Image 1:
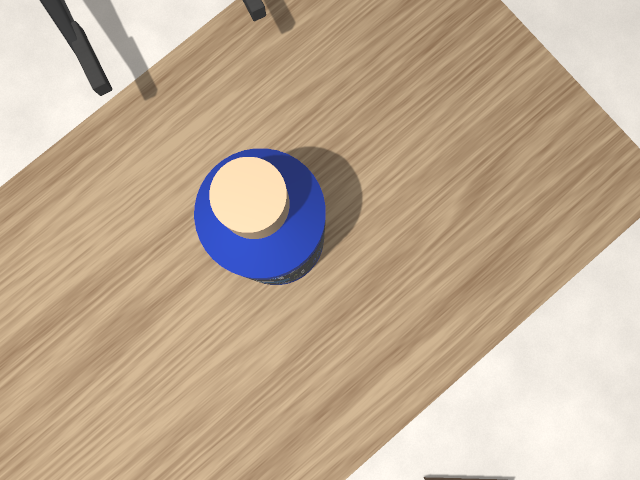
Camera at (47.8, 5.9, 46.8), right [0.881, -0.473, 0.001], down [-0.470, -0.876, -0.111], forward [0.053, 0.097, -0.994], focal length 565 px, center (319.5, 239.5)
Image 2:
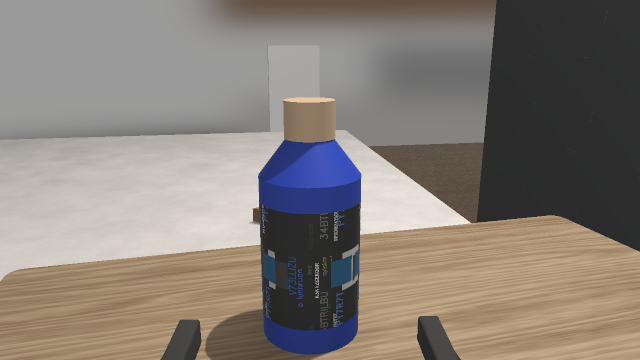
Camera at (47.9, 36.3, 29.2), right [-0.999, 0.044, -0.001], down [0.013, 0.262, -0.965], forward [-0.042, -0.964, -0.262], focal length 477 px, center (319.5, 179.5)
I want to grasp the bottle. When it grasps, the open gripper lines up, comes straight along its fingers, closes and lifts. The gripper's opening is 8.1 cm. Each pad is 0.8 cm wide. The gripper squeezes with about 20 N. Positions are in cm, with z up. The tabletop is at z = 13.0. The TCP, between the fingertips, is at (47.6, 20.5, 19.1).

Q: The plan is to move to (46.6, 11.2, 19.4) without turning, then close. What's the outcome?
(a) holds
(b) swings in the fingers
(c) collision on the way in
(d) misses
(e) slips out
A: a
